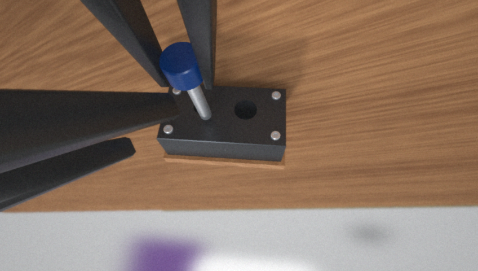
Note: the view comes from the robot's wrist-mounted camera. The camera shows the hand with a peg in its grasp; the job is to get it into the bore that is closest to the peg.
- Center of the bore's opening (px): [200, 107]
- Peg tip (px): [206, 115]
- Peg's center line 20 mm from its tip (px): [196, 94]
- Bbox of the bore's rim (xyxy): [193, 101, 206, 112]
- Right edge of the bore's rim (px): [206, 105]
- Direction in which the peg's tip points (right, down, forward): [0.10, 0.40, 0.91]
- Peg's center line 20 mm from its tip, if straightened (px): [199, 92]
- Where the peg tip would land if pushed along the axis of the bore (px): [207, 118]

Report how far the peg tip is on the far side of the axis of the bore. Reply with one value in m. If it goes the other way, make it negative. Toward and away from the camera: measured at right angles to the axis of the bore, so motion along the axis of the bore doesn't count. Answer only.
-0.008

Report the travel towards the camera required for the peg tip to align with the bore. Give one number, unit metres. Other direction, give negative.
-0.008

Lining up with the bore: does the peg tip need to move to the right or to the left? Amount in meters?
0.002 m left

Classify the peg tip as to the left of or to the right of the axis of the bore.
Right

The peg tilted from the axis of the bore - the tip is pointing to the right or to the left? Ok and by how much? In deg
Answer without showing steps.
5° right

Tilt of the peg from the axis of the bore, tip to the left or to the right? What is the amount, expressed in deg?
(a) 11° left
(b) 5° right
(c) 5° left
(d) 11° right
b
